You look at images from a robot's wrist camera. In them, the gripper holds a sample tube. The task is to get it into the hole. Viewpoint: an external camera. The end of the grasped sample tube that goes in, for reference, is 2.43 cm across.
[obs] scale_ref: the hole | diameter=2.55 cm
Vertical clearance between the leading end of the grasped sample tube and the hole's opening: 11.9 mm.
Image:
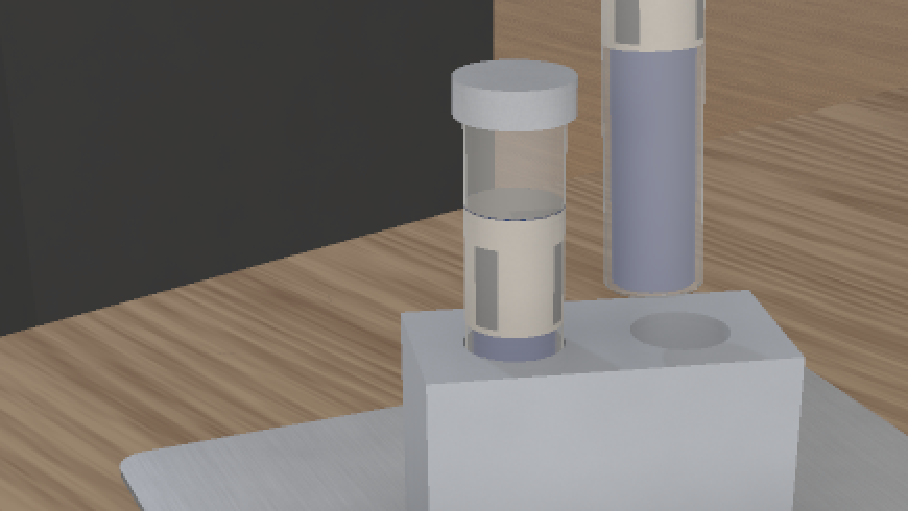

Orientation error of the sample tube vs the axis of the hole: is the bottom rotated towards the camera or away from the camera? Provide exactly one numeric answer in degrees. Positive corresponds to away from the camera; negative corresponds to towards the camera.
-4
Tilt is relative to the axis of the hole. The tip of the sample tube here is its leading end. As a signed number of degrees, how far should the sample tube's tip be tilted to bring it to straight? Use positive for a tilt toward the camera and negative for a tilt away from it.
-4°
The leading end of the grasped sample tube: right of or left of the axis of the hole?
Left
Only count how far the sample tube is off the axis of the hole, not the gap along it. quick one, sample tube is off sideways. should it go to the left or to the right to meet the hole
to the right
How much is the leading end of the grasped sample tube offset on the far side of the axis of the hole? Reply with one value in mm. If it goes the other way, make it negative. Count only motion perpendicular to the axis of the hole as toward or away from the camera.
-0.6
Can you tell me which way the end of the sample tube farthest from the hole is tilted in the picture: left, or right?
Left
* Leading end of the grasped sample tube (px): (653, 285)
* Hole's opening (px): (680, 330)
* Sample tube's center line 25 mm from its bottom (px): (653, 186)
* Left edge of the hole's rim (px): (629, 328)
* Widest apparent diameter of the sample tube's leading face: 87 px
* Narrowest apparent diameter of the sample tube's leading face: 25 px
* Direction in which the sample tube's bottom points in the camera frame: [0.03, 0.91, 0.41]
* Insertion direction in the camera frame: [-0.01, 0.88, 0.47]
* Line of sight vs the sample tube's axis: 73°
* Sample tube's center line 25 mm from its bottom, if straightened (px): (657, 188)
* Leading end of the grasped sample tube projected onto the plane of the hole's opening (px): (651, 330)
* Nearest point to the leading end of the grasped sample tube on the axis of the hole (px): (682, 285)
